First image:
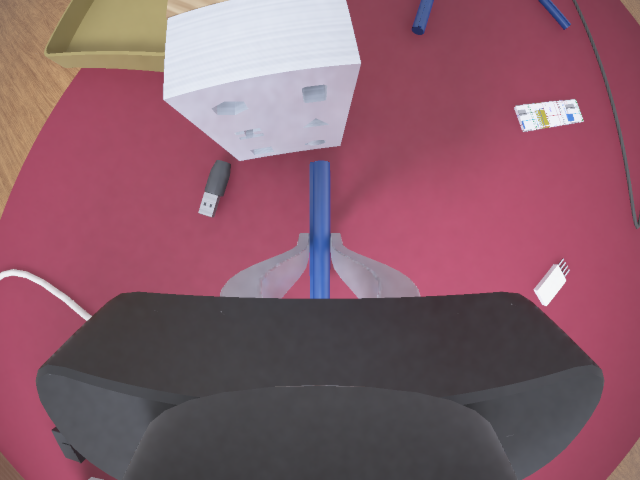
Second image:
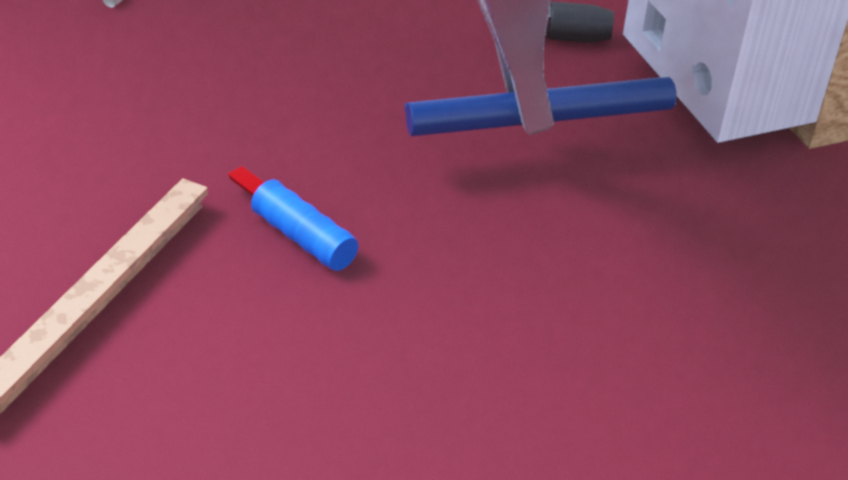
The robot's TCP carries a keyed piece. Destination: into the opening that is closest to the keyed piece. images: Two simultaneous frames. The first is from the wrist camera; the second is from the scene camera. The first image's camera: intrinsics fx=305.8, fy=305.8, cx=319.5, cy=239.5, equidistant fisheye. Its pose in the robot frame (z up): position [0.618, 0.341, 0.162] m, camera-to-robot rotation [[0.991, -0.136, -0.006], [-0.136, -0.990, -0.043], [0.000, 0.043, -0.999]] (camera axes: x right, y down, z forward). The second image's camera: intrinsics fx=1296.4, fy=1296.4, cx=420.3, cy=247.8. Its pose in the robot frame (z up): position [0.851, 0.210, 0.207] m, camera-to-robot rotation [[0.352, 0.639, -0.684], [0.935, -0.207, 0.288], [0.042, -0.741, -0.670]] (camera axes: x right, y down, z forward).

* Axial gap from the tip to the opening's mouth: 9.5 mm
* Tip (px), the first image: (321, 162)
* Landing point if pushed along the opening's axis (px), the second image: (703, 86)
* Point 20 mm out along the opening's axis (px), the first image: (322, 183)
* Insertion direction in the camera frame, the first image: [-0.14, -0.99, -0.04]
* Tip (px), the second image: (670, 93)
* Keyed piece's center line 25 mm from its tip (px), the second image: (576, 102)
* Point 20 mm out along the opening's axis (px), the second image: (632, 92)
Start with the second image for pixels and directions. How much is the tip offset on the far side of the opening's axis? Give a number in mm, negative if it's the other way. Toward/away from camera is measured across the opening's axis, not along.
+0.4
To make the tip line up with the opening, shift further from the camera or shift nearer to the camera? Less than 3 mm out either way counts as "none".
none
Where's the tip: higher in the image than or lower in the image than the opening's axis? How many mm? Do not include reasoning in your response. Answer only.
1.9 mm lower
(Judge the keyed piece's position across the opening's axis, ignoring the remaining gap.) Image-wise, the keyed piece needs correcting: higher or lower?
Higher
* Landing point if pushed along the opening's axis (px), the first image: (318, 143)
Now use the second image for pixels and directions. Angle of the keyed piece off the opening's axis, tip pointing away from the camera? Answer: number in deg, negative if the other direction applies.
-6
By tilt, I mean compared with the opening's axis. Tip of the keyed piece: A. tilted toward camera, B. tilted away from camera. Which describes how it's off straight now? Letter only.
A
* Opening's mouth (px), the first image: (316, 142)
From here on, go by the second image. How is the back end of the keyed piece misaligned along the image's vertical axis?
Tilted up
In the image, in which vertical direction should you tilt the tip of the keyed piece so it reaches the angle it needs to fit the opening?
Up
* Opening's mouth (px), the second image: (702, 78)
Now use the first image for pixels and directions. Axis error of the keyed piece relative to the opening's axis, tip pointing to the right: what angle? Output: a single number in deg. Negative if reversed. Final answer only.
+8
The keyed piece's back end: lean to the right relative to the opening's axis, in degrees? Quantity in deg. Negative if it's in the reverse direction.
-8
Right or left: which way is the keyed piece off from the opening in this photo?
It's off to the right.
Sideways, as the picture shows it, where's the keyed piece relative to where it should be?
Too far right
